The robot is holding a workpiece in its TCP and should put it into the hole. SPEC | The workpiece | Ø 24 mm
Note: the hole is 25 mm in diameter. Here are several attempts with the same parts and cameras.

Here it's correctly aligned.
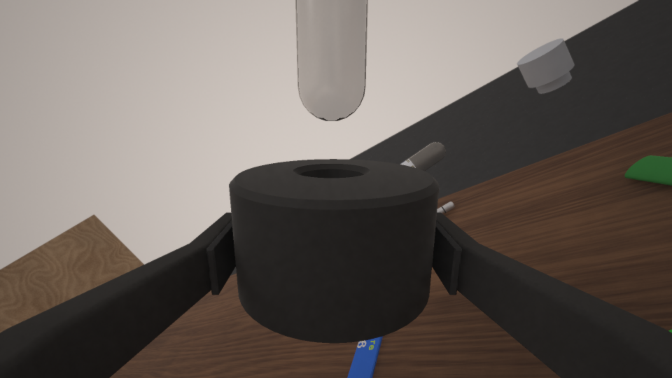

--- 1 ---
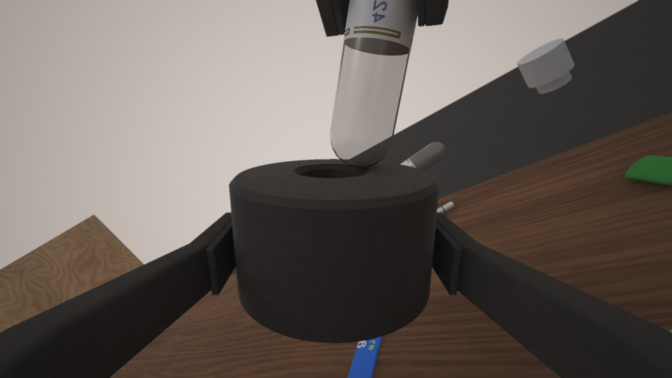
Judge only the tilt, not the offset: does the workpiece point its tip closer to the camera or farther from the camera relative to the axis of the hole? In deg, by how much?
1.1 deg closer

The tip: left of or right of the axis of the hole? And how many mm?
9.3 mm right

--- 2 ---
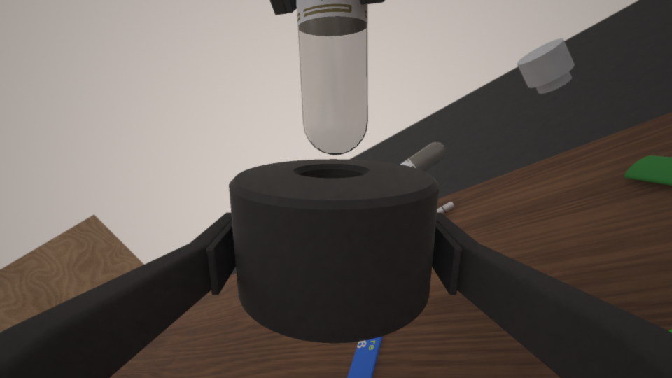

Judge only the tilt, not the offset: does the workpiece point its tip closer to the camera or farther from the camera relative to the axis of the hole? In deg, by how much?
0.9 deg closer

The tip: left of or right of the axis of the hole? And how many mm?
1.7 mm right
